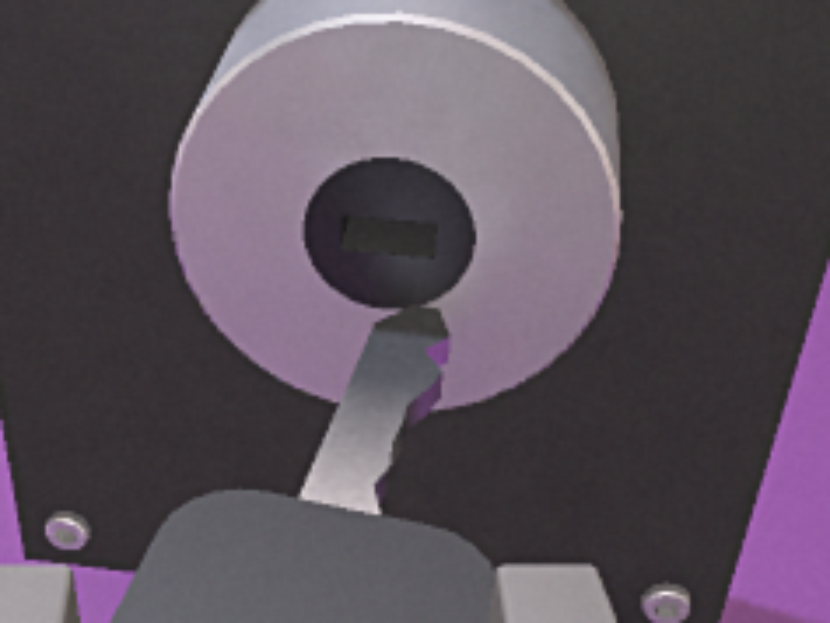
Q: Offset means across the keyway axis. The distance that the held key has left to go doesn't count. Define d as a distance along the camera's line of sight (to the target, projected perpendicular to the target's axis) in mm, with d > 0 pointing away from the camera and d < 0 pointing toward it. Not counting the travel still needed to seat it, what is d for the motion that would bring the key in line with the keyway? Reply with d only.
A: -6.1
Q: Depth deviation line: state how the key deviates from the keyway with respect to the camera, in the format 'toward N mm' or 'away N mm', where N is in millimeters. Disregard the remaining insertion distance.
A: away 6.1 mm
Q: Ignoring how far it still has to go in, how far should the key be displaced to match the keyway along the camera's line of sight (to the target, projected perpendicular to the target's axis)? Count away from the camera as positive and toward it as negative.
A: -6.1 mm
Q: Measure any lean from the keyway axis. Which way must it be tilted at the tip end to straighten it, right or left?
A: left
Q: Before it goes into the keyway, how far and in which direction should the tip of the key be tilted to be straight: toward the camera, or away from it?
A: 3° away from the camera
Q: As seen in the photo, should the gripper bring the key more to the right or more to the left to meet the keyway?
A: It should bring it more to the left.
